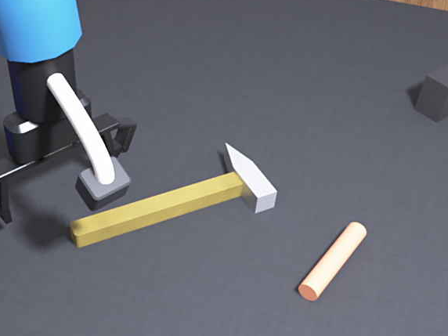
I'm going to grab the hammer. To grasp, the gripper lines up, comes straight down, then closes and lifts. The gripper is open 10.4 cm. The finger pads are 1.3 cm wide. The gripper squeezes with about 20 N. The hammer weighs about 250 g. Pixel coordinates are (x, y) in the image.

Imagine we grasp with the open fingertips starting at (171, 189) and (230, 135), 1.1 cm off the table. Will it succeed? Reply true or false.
false
